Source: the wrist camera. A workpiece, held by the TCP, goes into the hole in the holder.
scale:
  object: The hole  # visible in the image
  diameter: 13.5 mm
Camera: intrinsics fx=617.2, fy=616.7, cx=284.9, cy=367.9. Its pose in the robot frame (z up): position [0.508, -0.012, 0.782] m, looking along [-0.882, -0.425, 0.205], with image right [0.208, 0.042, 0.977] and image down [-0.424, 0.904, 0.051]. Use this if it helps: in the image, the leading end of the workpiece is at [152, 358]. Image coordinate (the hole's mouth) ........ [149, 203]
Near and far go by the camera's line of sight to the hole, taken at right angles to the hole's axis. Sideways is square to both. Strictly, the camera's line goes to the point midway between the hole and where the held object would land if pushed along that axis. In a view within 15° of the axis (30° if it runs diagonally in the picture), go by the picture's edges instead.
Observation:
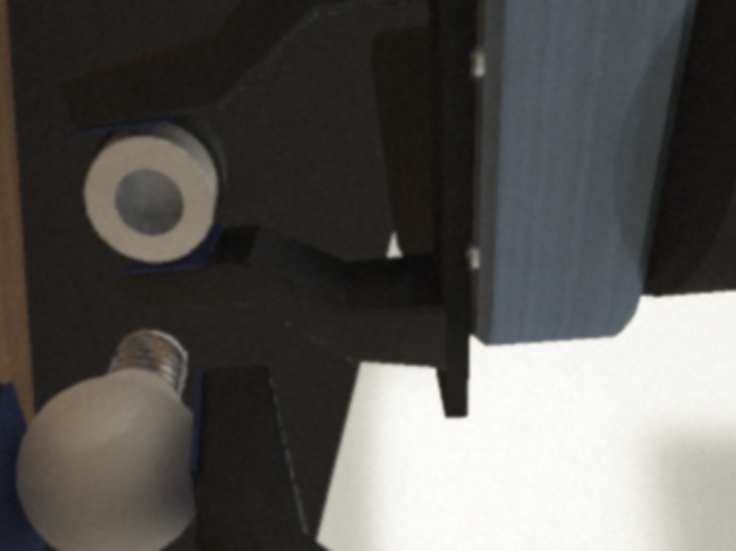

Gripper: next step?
Tilt the workpiece's back end 2° right, pivoting on its leading end. Shift the workpiece 9 mm left and 13 mm towards the camera. Then slide it straight in.
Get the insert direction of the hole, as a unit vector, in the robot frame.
[-0.51, -0.86, 0.10]
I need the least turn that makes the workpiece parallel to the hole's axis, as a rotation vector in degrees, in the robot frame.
[2, -1, 0]
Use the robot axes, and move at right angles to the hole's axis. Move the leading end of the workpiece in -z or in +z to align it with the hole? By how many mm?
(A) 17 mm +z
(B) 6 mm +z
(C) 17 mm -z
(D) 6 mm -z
D
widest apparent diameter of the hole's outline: 72 px
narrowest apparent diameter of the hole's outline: 64 px
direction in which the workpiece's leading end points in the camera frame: [0.00, -0.55, 0.83]
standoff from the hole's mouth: 33 mm
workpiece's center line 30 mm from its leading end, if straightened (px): [120, 487]
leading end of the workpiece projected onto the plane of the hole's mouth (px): [174, 273]
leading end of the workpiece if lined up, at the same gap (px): [118, 275]
